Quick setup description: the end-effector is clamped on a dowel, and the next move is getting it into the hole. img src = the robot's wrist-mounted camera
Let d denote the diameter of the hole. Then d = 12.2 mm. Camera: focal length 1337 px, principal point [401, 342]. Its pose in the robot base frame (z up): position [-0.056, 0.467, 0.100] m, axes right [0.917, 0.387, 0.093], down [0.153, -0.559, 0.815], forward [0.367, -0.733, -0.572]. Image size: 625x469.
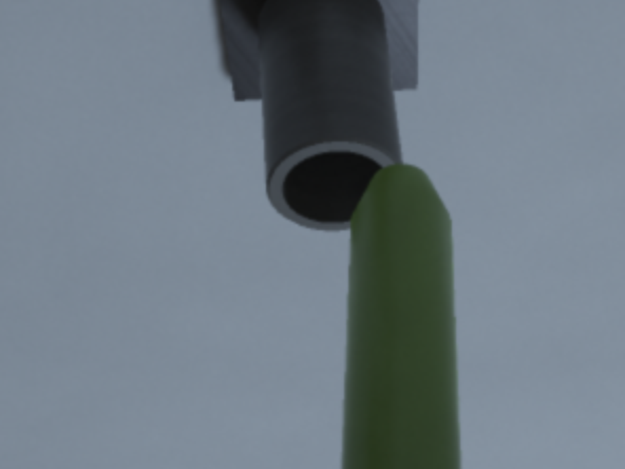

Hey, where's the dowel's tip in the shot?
[401, 187]

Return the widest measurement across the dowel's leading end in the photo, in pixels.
62 px

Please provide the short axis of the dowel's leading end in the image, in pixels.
48 px

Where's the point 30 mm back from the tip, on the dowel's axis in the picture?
[401, 401]

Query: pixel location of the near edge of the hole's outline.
[331, 151]

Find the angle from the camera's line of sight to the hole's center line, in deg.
48°

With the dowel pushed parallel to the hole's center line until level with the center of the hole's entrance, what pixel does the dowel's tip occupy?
[394, 136]

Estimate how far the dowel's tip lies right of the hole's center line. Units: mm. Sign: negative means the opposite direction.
7

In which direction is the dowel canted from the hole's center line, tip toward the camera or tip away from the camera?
away

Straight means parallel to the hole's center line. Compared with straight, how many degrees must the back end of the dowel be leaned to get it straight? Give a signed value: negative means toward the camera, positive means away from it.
+9°

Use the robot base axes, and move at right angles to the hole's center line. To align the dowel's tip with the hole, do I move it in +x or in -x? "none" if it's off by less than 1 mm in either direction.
-x

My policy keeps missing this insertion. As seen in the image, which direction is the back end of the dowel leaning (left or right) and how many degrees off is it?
Left, 5 degrees

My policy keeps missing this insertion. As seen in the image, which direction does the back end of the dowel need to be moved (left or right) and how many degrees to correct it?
Right, 5 degrees

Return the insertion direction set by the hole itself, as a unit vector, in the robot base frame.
[0.00, 0.00, -1.00]

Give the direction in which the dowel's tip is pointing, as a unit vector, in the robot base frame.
[0.14, -0.10, -0.98]

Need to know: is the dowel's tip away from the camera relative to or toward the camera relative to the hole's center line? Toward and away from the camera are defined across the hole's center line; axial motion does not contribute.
toward

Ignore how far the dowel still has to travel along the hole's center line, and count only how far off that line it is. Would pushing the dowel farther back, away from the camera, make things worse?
No

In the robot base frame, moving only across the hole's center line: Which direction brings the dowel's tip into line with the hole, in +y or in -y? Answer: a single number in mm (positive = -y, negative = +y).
10
